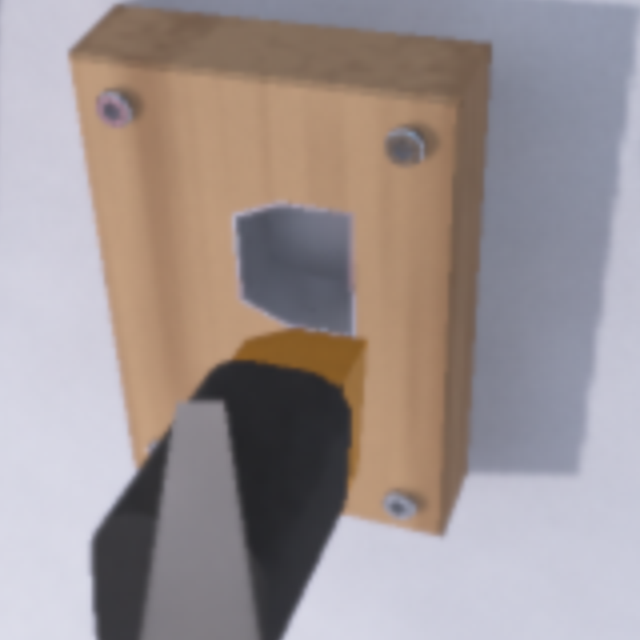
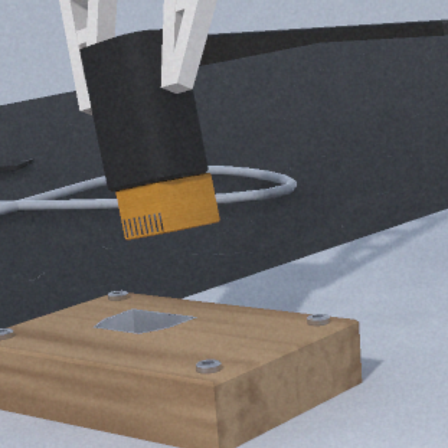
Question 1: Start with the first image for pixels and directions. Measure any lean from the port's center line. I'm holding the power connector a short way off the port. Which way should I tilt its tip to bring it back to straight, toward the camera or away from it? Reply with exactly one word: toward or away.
toward
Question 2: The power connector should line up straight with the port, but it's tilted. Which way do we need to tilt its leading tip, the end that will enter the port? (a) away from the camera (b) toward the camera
b
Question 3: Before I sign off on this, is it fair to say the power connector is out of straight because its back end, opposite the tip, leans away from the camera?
No
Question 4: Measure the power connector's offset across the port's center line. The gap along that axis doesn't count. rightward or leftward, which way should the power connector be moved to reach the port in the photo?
leftward
